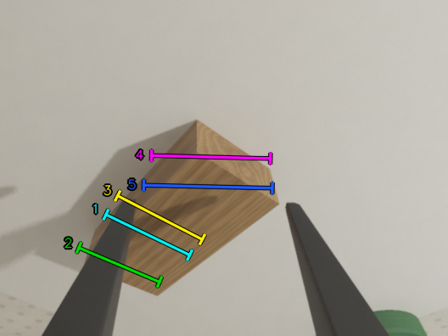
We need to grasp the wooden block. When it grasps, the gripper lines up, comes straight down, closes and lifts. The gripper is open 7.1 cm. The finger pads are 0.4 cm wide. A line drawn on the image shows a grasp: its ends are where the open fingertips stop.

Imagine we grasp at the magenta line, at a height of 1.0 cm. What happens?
It slips out as the fingers close.
